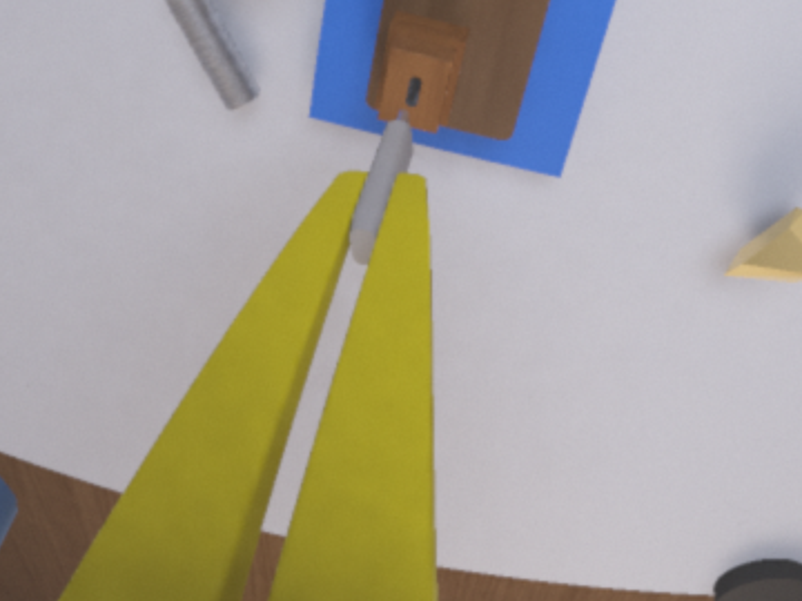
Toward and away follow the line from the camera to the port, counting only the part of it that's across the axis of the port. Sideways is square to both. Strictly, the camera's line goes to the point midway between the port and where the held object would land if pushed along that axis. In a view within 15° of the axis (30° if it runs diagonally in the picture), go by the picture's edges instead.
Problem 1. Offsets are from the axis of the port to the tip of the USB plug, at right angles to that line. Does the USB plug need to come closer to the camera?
Yes.
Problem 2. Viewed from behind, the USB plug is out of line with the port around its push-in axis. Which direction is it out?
Counterclockwise
